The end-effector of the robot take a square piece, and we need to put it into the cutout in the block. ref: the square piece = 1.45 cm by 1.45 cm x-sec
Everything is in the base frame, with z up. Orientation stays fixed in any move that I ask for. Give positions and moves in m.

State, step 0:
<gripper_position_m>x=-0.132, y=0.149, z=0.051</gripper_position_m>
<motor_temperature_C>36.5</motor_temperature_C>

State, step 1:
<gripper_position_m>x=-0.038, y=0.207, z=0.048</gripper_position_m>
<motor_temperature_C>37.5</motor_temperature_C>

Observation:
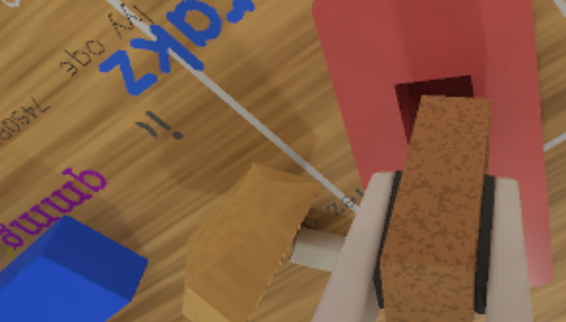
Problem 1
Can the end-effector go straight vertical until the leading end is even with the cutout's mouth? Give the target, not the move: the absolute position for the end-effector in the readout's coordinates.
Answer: x=-0.038, y=0.207, z=0.044
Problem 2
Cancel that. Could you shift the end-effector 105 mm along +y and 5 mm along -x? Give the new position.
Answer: x=-0.043, y=0.312, z=0.048
